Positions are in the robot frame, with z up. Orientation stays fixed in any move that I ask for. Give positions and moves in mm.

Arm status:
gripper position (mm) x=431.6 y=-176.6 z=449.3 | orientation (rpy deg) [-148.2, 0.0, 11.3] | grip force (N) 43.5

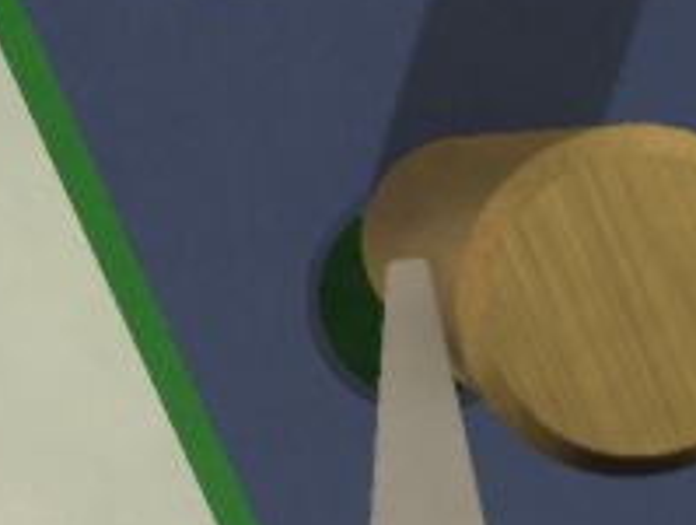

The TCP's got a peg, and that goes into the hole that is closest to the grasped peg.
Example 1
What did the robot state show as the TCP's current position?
x=431.6 y=-176.6 z=449.3
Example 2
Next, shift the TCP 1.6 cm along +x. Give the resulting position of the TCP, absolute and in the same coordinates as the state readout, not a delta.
x=447.6 y=-176.6 z=449.3
